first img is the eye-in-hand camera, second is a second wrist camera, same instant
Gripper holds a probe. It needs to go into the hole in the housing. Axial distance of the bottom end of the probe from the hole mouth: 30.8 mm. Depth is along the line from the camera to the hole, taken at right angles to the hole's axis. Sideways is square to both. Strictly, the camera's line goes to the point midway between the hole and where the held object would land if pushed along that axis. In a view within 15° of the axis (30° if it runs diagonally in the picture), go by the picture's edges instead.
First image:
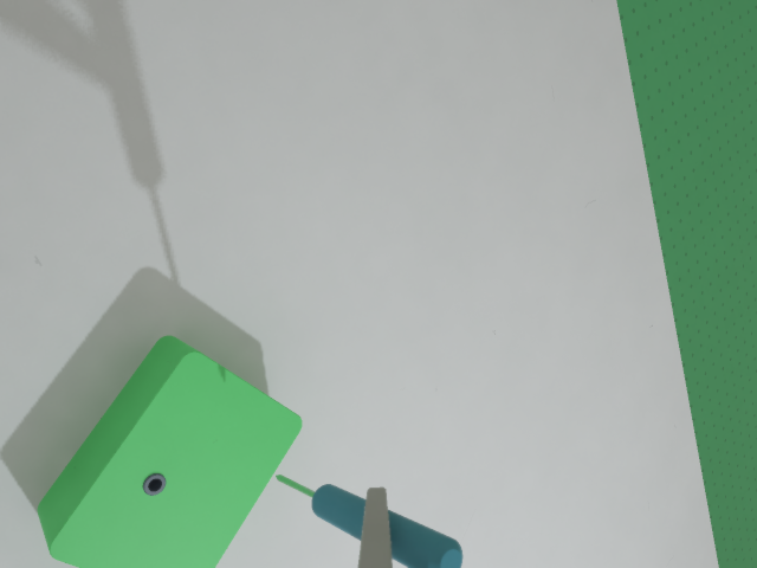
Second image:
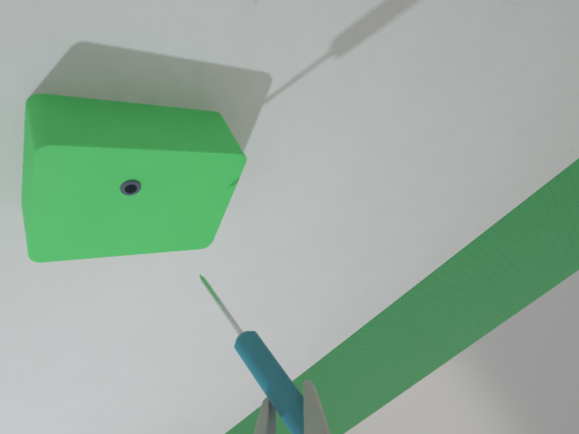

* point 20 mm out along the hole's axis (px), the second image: [142, 223]
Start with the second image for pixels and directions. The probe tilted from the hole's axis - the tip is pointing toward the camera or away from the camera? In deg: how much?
4.7° away
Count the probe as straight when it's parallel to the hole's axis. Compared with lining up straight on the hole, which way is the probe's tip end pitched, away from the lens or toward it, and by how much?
Away from the lens, 4.7°
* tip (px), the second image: [199, 274]
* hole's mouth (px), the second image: [131, 188]
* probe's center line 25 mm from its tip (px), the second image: [227, 314]
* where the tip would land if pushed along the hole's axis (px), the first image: [242, 447]
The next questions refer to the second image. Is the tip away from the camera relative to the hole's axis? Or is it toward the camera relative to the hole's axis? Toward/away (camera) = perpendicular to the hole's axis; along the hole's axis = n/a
away
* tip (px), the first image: [275, 475]
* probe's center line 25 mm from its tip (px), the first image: [306, 491]
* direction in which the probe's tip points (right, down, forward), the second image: [-0.57, -0.59, 0.57]
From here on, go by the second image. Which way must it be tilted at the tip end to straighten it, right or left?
right
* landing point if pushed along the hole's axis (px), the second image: [179, 224]
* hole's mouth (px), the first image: [155, 485]
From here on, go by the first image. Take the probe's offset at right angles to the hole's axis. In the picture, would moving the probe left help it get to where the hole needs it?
Yes
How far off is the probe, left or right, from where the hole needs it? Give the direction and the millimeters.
32.0 mm right
